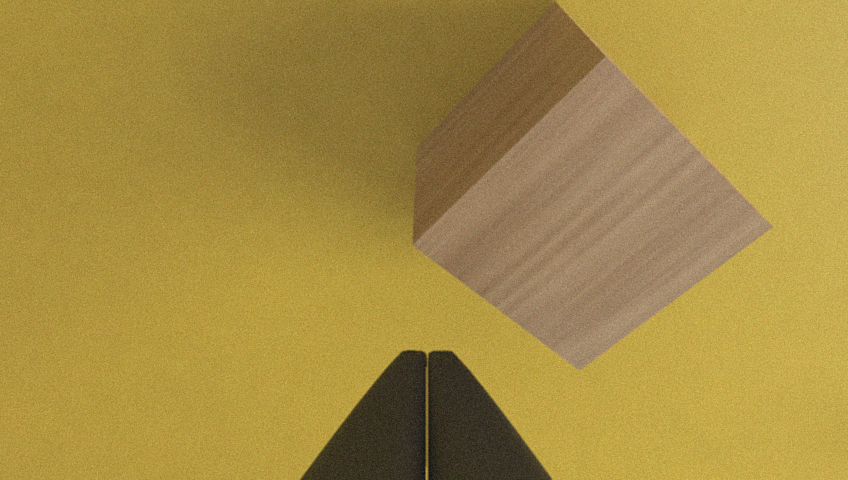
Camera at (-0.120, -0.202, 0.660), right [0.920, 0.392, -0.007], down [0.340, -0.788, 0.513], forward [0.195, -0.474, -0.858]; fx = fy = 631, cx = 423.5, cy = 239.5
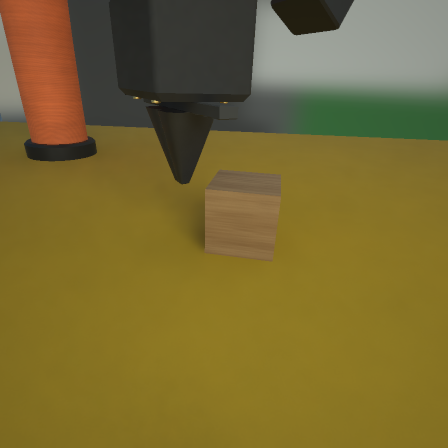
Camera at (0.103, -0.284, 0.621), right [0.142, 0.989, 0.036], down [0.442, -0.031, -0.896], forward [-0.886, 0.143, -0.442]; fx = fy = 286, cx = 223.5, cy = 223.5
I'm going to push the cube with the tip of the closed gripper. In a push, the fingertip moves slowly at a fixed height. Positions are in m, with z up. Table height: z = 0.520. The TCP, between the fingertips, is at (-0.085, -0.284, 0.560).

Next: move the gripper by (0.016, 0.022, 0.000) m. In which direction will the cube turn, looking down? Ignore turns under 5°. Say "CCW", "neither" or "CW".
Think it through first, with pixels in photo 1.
The push goes from (427, 359) to (545, 305).
In photo 1, it goes mostly right.
The center of mass is at (567, 181). Projected to the push's height, it's at (585, 223).
The push's line passes below the center of mass.
Pushing right, below the center of mass, turns it counterclockwise.
Answer: CCW

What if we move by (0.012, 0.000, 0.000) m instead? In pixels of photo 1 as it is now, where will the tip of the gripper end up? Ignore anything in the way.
(477, 376)

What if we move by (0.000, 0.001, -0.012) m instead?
(429, 318)

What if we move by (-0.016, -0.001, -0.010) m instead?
(356, 308)

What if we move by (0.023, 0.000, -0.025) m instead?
(513, 319)

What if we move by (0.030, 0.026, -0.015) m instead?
(601, 273)

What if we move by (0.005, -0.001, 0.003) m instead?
(447, 380)
